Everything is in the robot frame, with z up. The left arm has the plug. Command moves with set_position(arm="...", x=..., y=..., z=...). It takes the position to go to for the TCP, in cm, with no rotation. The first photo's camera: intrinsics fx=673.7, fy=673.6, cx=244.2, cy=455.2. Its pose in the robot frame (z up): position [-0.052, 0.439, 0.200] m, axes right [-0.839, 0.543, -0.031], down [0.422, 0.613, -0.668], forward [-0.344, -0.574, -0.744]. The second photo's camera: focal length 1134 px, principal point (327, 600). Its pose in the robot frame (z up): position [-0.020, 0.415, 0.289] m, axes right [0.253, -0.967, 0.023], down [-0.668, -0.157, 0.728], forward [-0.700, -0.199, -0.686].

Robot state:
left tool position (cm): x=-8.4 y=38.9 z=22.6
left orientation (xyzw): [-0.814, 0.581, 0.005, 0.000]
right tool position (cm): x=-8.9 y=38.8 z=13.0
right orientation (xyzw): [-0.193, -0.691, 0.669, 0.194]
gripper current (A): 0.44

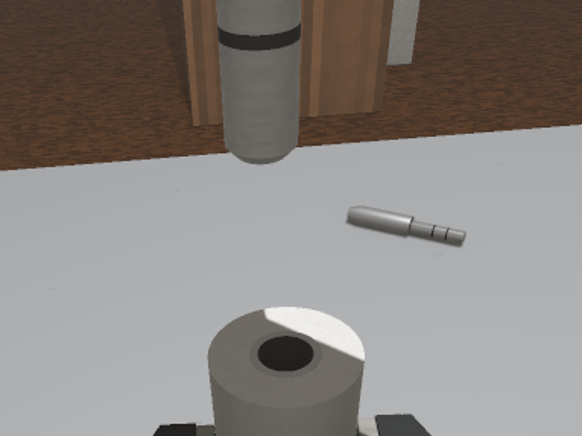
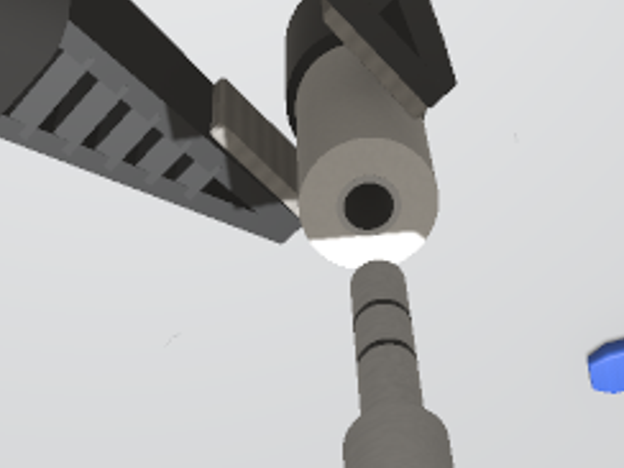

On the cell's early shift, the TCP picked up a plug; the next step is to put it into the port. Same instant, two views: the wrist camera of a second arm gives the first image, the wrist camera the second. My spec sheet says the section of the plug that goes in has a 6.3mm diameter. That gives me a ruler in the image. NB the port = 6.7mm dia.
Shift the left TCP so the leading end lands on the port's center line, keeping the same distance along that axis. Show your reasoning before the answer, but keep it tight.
Now at x=-8.4 y=38.9 z=22.6
Move by x=-0.4 y=-0.2 z=0.0
x: -8.4 - 0.4 = -8.8
y: 38.9 - 0.2 = 38.7
z: 22.6 + 0.0 = 22.6
So: set_position(arm="left", x=-8.8, y=38.7, z=22.6)

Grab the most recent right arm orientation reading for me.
[-0.193, -0.691, 0.669, 0.194]
